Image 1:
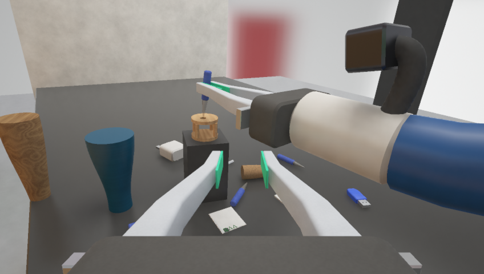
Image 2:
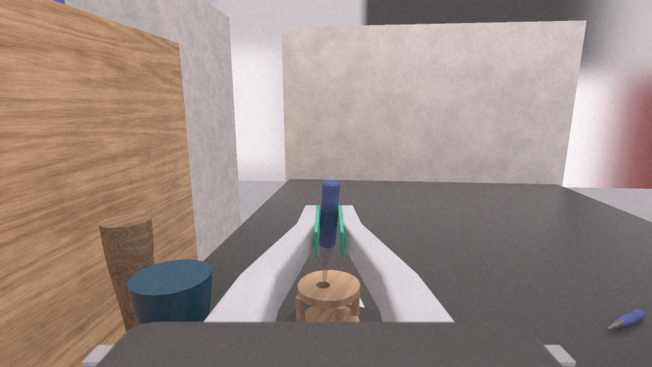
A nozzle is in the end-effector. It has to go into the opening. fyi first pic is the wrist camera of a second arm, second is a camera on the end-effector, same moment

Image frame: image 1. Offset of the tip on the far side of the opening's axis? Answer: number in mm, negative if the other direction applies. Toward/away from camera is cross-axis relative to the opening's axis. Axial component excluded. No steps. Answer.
1
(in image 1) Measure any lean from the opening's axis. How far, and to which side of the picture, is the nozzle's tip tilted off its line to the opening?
6° to the left
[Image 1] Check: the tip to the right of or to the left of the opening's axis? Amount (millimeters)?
0 mm
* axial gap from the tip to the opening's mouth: 2 mm
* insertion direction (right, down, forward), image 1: [-0.05, 0.92, 0.38]
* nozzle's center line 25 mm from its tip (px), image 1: (205, 97)
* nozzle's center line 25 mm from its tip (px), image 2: (327, 240)
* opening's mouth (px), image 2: (323, 285)
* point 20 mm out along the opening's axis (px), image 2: (322, 250)
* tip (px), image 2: (324, 281)
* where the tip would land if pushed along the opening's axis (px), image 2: (324, 284)
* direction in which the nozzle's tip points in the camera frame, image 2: [-0.07, 0.95, 0.30]
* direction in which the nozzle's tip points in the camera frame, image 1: [-0.16, 0.91, 0.39]
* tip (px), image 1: (203, 116)
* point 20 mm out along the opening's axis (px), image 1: (202, 102)
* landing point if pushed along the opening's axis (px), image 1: (203, 117)
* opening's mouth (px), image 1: (203, 118)
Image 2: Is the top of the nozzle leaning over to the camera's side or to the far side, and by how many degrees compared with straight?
To the camera's side, 5 degrees.
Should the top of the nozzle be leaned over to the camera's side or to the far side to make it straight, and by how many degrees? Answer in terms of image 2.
To the far side, 5 degrees.
